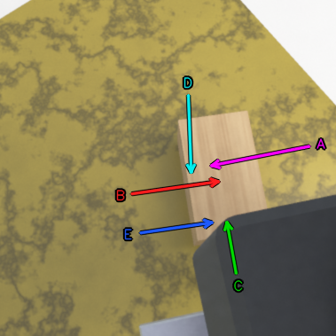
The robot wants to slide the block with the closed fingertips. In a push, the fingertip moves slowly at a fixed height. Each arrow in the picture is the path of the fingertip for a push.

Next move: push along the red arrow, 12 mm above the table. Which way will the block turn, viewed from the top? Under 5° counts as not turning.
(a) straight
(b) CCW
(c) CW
a
